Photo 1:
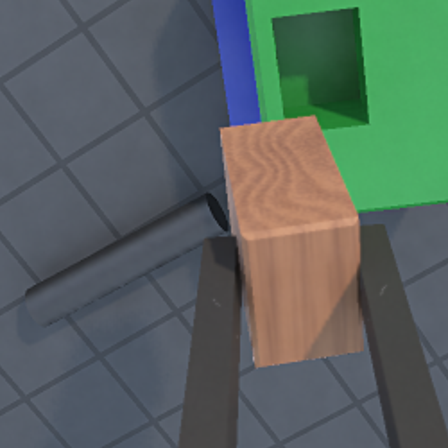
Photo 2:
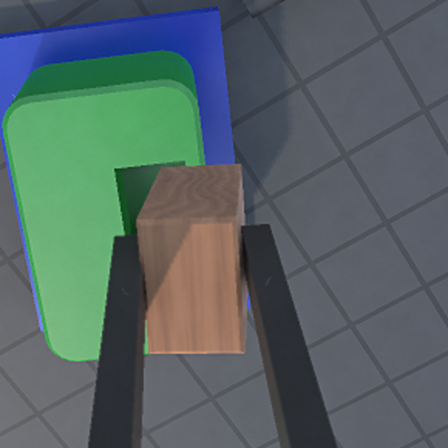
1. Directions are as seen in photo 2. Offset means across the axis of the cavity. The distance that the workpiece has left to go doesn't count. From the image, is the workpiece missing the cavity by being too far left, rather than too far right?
No
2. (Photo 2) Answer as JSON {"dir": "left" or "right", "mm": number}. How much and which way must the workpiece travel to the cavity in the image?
{"dir": "left", "mm": 12}
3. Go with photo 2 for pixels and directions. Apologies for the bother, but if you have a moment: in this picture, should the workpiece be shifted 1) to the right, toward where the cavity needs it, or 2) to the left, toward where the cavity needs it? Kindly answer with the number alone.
2
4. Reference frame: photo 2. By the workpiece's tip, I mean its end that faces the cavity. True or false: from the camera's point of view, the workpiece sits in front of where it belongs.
True
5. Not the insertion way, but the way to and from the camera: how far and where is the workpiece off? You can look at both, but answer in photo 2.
11 mm too close to the camera
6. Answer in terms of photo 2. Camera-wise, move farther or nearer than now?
Farther
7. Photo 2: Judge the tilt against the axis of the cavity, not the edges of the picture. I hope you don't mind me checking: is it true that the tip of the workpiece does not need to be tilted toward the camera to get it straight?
No
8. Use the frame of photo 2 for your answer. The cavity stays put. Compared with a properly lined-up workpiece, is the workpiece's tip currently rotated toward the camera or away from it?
The tip is rotated 7° away from the camera.
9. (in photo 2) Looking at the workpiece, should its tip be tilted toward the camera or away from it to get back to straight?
toward
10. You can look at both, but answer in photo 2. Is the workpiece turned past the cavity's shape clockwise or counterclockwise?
clockwise
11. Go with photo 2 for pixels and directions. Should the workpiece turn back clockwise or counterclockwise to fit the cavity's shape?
counterclockwise
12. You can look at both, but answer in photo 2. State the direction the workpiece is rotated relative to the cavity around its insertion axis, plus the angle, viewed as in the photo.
clockwise, 2°
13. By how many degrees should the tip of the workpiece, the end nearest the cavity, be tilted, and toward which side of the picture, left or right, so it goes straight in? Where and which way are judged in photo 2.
7° to the left
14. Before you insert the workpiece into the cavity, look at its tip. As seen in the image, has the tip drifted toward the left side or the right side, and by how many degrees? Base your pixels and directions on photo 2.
The right side, 7 degrees
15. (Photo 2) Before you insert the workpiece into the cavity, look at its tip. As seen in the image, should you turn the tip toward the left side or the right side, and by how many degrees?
The left side, 7 degrees
